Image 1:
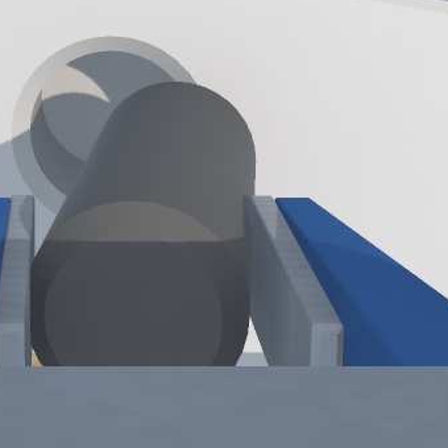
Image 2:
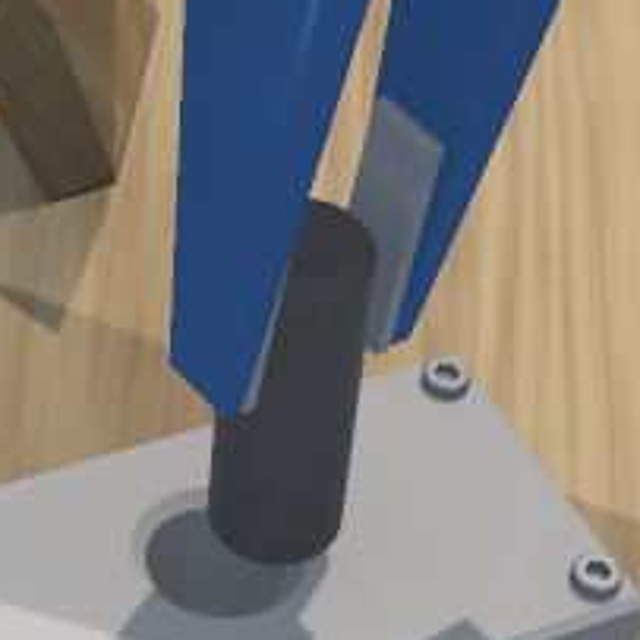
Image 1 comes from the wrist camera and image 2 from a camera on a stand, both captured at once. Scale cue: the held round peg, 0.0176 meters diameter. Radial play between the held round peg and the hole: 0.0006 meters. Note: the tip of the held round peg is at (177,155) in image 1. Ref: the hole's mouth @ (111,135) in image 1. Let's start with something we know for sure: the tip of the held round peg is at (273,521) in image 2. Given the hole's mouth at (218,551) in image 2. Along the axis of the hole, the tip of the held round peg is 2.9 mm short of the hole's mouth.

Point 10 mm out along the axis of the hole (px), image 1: (109,155)
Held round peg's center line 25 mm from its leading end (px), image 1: (160,218)
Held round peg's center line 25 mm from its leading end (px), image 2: (287,393)
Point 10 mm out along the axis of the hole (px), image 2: (228,499)
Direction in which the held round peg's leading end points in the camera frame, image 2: [-0.06, 0.65, 0.76]
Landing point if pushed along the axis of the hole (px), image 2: (270,537)
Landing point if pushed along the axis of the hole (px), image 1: (176,148)
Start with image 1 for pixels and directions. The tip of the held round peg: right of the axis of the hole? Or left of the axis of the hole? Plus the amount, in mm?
7.5 mm right
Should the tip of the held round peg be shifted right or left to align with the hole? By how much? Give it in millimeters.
7.5 mm left
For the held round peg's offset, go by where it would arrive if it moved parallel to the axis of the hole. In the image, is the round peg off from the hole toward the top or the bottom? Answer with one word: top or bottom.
bottom
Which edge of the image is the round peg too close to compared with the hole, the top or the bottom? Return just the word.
bottom
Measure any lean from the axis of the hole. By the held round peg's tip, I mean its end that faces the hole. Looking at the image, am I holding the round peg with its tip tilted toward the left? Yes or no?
No
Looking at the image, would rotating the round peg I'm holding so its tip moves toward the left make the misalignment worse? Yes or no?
No
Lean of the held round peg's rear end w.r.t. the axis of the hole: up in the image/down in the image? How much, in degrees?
0.2 deg down
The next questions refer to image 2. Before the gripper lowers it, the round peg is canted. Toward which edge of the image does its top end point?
Left
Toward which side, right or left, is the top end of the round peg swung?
left
